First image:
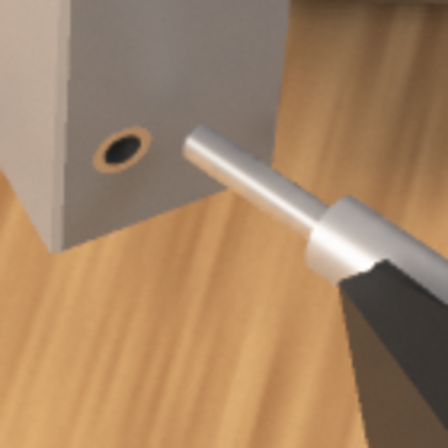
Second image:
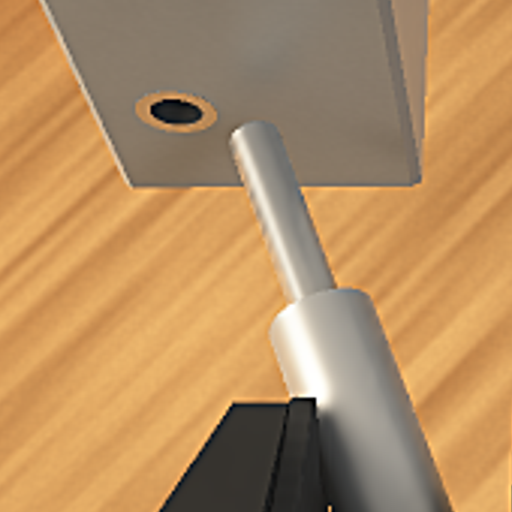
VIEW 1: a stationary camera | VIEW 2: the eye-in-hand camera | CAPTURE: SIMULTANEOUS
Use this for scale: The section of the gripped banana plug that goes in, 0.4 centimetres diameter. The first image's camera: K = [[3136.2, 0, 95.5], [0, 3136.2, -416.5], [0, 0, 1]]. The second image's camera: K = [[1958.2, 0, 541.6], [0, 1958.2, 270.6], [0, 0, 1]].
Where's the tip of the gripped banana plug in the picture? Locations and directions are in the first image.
(192, 138)

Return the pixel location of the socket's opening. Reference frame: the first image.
(122, 149)

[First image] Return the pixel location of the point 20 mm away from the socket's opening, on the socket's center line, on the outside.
(214, 300)

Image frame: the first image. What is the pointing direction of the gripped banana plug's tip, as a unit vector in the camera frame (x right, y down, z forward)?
[-0.74, -0.41, 0.54]

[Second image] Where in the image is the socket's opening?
(176, 111)

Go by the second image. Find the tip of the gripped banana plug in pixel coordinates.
(251, 131)

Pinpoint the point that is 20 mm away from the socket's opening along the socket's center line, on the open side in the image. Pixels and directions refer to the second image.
(153, 341)

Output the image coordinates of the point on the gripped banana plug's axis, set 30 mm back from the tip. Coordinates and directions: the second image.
(372, 456)

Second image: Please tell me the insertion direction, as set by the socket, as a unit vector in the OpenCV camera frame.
[0.01, -0.91, 0.42]

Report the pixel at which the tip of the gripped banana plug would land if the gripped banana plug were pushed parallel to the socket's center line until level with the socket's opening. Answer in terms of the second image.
(254, 102)

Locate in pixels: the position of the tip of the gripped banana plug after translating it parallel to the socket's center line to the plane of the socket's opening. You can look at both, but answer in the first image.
(180, 120)

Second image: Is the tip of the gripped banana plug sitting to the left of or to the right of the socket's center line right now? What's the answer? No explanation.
right

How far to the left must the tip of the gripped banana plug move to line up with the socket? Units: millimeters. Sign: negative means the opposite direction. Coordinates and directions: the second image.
6

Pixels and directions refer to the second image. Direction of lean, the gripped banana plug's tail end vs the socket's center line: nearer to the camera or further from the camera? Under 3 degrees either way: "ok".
nearer

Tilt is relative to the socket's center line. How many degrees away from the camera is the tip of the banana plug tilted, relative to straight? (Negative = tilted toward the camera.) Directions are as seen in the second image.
9°

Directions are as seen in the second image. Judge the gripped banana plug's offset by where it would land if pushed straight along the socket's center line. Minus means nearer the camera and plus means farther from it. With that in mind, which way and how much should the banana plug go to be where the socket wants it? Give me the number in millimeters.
+3 mm

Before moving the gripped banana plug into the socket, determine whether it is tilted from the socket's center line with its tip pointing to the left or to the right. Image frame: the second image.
left
